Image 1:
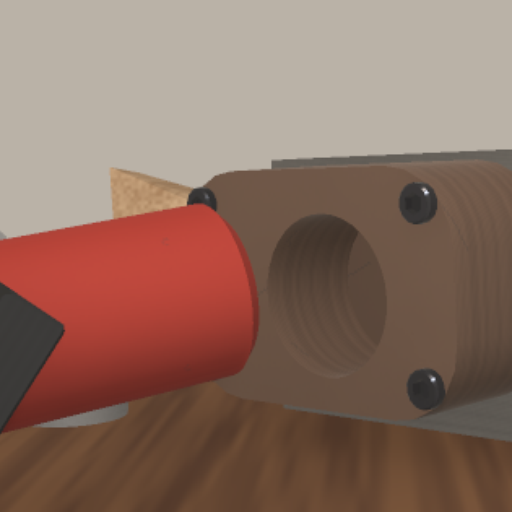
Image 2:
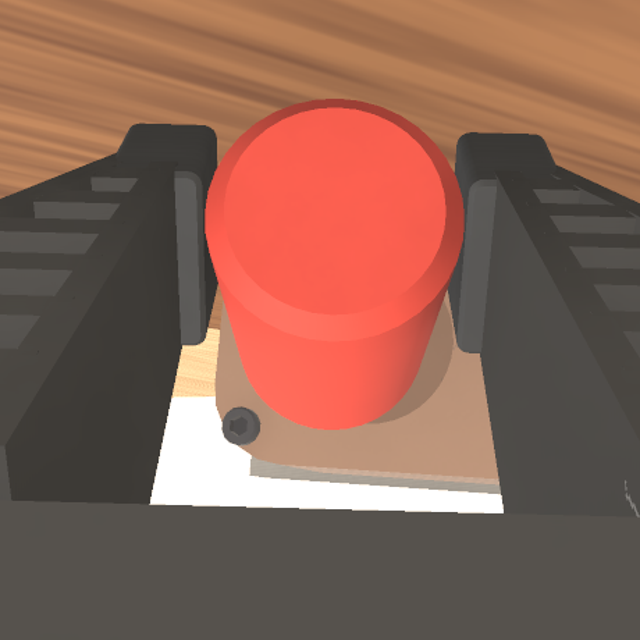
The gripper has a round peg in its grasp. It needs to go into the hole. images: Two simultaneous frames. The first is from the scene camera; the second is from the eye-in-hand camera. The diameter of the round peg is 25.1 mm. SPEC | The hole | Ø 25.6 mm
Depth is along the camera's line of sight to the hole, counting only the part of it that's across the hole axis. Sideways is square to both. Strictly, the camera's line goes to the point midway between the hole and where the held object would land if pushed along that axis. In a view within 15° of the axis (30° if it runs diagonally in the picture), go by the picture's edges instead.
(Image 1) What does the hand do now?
Swing the round peg's back end 4 degrees toward the top of the picture and 18 degrees nearer to the camera, pivoting on its tip. Move the round peg 4 mm toward the bottom of the picture and 1 mm further from the camera. Then guide it straight in.
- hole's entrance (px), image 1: (324, 296)
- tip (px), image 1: (224, 287)
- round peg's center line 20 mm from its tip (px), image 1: (94, 315)
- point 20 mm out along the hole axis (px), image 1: (228, 311)
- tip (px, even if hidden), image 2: (331, 341)
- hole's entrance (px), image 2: (372, 341)
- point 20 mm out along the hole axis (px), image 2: (335, 317)
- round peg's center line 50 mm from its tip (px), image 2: (334, 210)
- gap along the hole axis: 21 mm
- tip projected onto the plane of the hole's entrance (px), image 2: (370, 363)
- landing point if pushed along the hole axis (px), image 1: (323, 273)
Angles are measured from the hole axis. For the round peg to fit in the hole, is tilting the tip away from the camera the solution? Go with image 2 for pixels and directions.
No
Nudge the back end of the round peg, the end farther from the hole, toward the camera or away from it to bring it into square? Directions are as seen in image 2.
Away from it
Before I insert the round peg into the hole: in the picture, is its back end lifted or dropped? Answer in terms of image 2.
Lifted
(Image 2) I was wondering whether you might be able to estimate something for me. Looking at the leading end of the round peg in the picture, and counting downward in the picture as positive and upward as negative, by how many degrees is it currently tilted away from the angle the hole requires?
+13°
